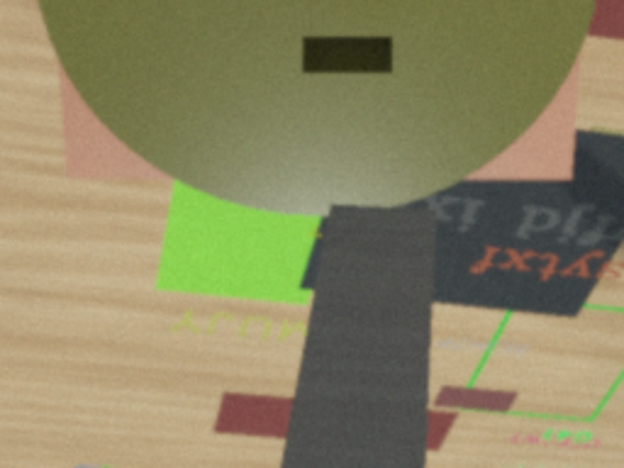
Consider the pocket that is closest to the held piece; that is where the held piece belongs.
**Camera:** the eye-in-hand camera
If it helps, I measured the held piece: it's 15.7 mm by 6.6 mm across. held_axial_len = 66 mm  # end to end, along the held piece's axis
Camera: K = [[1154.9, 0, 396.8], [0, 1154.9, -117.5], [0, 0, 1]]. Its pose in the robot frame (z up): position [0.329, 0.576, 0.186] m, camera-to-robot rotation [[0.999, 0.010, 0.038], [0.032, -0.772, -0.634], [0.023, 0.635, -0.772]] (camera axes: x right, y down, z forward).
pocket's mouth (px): (347, 55)
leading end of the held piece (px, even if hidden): (383, 223)
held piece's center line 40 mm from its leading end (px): (360, 426)
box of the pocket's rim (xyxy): [302, 36, 392, 73]
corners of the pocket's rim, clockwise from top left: (302, 36), (392, 36), (392, 73), (302, 73)
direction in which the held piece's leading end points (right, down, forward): [0.06, -0.31, 0.95]
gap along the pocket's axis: 45.1 mm
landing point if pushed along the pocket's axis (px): (378, 79)
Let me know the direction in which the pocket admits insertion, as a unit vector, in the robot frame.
[0.00, -0.36, -0.93]
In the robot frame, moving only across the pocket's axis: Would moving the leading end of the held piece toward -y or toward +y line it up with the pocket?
+y
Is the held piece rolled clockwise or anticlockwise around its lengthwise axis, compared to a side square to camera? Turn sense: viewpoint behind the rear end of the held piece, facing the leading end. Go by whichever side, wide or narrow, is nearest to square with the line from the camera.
anticlockwise
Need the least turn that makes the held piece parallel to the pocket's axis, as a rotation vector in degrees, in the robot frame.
[0, 5, -2]
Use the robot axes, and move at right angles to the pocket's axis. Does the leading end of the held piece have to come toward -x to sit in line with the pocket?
yes
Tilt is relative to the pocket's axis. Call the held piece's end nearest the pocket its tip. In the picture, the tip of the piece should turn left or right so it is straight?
left
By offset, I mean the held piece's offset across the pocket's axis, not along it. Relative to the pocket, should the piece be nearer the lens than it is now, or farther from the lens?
Nearer
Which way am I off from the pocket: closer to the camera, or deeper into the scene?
Deeper into the scene.
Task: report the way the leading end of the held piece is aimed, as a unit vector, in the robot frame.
[0.09, -0.36, -0.93]
